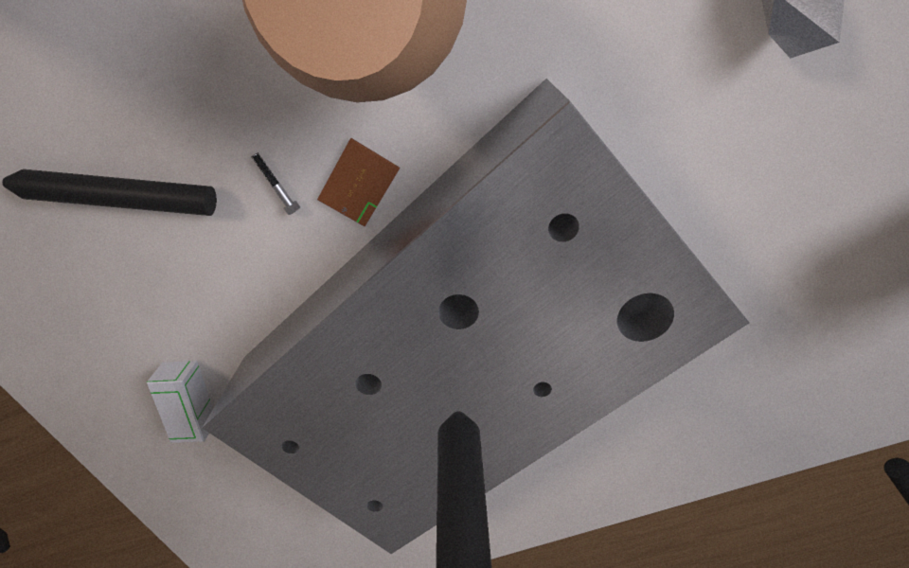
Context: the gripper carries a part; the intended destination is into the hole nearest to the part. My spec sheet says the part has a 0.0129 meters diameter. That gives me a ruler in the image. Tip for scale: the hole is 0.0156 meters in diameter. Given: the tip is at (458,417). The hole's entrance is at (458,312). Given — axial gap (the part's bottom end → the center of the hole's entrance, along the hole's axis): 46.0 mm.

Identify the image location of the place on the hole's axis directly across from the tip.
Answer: (458,388)

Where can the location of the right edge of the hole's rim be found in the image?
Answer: (478,312)

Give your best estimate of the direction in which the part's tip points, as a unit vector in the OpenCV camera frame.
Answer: [-0.02, -0.43, 0.90]

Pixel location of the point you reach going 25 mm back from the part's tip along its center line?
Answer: (460,476)

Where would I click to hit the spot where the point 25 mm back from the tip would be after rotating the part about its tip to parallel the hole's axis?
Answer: (458,478)

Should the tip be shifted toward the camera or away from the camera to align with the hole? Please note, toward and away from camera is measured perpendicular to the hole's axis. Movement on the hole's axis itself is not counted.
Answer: toward

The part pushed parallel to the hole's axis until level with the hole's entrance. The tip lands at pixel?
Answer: (458,337)

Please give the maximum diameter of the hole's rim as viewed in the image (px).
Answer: 41

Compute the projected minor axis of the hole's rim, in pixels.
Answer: 35

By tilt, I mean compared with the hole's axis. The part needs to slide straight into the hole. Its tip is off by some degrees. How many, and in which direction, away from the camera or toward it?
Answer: 2 degrees, away from the camera.

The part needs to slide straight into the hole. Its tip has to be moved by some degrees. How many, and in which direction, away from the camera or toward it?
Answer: 2 degrees, toward the camera.
